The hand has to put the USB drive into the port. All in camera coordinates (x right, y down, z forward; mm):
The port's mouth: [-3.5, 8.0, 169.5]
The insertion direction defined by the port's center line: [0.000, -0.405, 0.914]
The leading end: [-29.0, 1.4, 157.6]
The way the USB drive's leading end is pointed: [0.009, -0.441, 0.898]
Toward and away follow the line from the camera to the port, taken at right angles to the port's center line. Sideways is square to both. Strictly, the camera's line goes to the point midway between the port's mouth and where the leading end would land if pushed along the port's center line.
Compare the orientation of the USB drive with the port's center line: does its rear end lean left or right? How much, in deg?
0 degrees
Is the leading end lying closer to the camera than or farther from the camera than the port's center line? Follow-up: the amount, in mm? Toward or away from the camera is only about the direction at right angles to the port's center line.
Closer, 5 mm
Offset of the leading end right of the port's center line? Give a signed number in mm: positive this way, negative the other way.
-27
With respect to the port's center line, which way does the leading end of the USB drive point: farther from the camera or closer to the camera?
Closer
